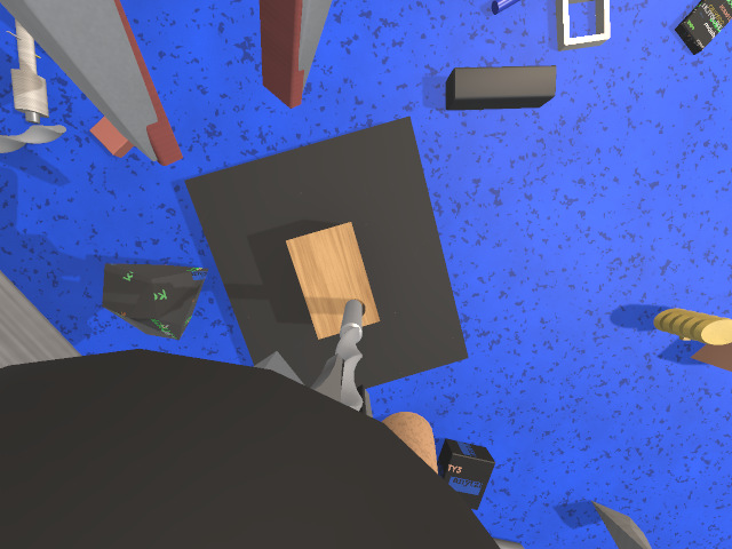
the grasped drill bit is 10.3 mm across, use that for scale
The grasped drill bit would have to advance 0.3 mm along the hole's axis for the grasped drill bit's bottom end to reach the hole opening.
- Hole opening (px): [354, 309]
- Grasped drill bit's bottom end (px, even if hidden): [353, 307]
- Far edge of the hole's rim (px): [355, 319]
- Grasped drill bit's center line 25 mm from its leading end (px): [352, 321]
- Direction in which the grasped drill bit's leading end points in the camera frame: [-0.02, -0.16, 0.99]
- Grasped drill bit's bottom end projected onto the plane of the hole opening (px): [353, 306]

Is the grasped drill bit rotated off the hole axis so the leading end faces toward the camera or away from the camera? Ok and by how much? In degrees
1.8 deg toward

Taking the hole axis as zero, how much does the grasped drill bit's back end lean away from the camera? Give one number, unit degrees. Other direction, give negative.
+1.8

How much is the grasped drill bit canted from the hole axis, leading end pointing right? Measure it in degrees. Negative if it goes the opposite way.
+1.8

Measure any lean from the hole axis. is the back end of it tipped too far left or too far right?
left

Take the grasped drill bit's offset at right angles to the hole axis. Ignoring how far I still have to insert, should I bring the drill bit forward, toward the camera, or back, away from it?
I should bring it back.

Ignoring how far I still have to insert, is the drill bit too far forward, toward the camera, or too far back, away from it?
It's too far forward.
